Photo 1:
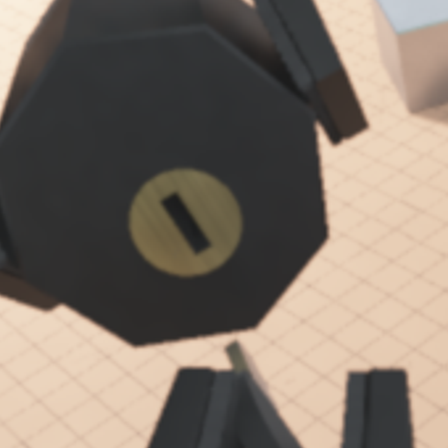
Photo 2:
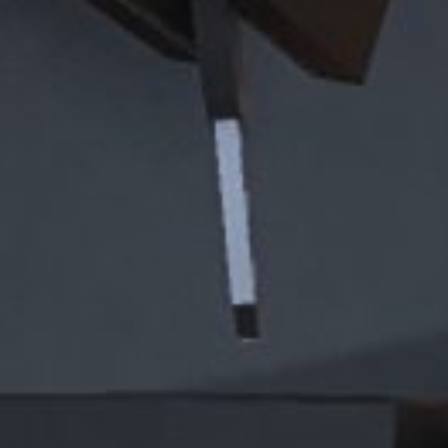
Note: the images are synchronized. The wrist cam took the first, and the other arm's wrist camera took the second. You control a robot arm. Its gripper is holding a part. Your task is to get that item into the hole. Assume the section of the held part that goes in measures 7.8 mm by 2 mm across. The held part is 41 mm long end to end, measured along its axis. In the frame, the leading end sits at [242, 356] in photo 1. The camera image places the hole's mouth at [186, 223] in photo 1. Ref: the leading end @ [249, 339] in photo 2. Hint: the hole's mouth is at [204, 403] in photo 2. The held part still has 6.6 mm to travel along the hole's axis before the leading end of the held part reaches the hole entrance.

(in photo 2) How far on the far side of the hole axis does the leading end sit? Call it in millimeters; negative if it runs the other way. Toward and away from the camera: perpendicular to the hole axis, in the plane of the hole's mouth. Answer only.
16.2

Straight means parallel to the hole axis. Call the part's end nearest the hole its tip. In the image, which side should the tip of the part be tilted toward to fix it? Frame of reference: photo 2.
Left

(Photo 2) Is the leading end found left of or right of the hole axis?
right

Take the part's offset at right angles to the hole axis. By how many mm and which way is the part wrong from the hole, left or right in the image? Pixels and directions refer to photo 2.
4.0 mm right
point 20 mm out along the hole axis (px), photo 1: [194, 286]
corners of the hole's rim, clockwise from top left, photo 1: [158, 201], [176, 190], [213, 245], [195, 255]
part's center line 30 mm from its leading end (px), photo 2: [217, 17]
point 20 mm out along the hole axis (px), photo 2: [202, 159]
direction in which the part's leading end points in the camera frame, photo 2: [0.09, 0.99, 0.05]
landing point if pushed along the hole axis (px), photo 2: [249, 409]
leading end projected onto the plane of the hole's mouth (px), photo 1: [237, 334]
